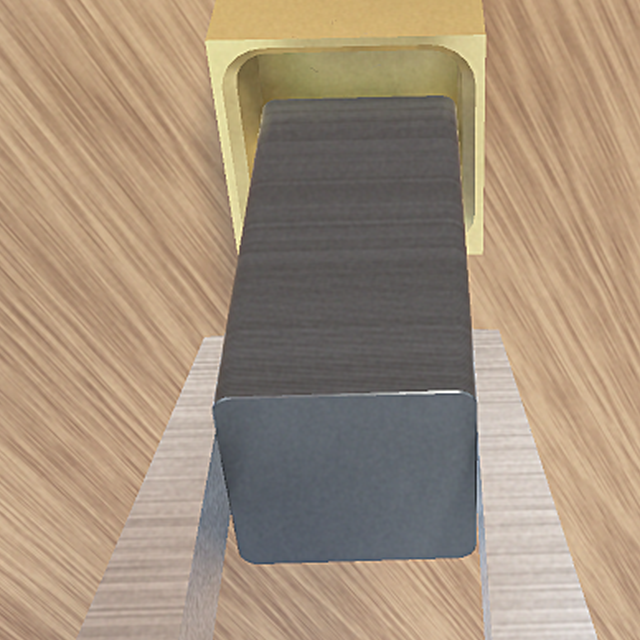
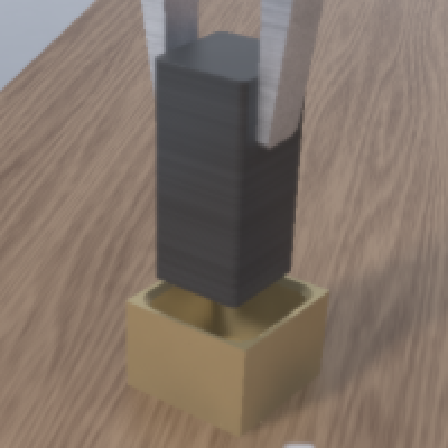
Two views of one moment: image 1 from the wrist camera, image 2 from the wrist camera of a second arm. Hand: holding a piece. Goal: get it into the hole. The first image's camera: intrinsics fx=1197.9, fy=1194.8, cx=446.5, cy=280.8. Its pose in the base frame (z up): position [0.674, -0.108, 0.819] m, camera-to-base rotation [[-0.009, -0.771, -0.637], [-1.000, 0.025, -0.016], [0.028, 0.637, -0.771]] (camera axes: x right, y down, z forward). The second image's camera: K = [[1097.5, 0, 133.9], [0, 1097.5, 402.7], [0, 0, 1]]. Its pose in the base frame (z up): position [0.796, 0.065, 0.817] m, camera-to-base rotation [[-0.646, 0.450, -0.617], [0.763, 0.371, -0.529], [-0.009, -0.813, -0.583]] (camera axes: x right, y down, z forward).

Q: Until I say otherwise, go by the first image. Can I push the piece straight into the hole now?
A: Yes. It's lined up and straight, so guide it straight in.
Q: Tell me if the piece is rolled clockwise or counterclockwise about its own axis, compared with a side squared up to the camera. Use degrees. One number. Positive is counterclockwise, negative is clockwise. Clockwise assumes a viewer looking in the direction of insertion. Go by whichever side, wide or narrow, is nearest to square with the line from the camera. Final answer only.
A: 4.9
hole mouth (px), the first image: [353, 154]
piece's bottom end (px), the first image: [364, 177]
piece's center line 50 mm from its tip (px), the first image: [355, 399]
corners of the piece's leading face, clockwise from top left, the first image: [260, 99], [456, 94], [457, 248], [279, 253]
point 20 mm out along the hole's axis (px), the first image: [349, 228]
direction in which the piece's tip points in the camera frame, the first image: [-0.03, -0.63, 0.77]
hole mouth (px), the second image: [228, 295]
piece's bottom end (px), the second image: [223, 273]
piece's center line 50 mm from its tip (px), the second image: [230, 107]
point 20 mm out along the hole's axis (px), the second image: [231, 234]
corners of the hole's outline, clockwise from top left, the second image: [142, 300], [215, 255], [312, 291], [242, 341]
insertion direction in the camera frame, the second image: [0.01, 0.81, 0.58]
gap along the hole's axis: 7 mm
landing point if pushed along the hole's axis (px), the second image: [222, 293]
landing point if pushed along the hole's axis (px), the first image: [365, 153]
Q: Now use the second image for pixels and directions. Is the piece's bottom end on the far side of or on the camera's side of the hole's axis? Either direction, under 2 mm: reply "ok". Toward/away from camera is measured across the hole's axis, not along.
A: ok
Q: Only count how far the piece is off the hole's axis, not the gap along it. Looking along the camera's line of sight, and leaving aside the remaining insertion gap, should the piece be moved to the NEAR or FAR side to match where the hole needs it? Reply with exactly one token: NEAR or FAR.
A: NEAR
